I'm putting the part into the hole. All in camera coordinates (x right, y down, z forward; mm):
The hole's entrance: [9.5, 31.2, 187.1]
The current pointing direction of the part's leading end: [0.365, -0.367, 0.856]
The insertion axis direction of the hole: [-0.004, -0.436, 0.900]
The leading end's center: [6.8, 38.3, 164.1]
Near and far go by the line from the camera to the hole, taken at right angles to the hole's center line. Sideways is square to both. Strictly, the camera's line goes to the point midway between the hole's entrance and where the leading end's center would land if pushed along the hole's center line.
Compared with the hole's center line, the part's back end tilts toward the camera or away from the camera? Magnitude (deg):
Toward, 4.5°

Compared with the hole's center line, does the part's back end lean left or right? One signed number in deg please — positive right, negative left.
-21.3

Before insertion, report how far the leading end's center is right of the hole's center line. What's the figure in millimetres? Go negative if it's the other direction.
-2.5

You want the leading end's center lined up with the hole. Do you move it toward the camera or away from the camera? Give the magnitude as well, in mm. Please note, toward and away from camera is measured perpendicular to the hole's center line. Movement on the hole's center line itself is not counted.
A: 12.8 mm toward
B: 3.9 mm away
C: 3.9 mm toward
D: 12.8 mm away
B
